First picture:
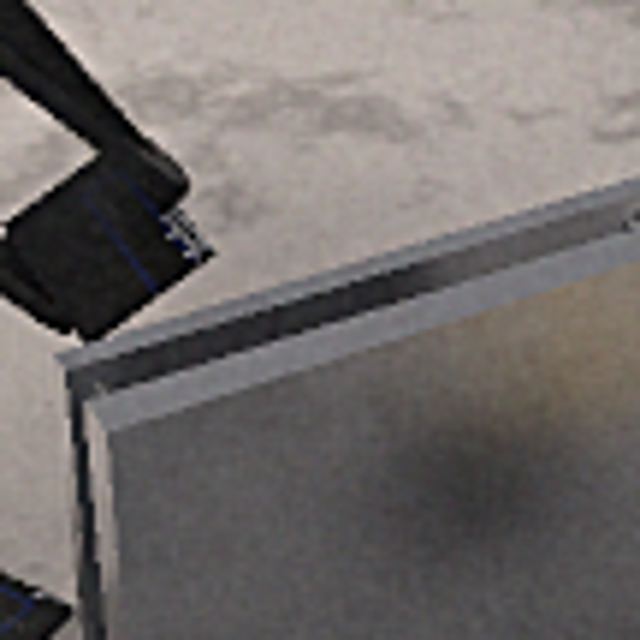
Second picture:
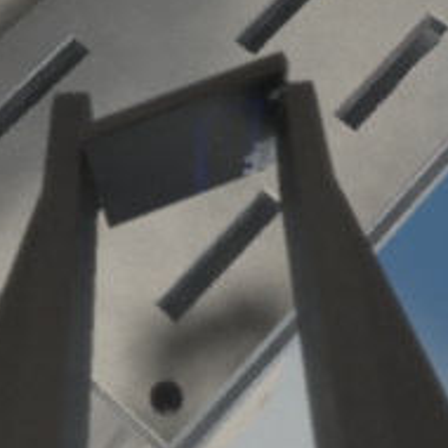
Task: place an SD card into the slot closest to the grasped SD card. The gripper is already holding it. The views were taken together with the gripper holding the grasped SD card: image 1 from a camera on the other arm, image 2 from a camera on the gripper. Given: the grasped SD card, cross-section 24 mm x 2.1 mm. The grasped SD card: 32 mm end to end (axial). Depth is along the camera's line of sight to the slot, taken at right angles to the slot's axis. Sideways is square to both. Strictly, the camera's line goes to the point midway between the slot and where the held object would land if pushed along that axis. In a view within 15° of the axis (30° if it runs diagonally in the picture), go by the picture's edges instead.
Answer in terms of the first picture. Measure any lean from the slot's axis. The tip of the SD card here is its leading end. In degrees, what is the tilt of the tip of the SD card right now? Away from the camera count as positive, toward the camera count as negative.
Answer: +5°
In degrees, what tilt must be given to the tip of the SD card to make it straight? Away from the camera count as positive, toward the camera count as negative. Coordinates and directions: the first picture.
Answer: -5°
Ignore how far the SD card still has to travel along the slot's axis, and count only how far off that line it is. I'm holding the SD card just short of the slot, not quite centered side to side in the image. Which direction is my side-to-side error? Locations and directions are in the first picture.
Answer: Leftward.
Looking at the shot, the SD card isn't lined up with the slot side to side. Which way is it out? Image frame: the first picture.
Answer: Left
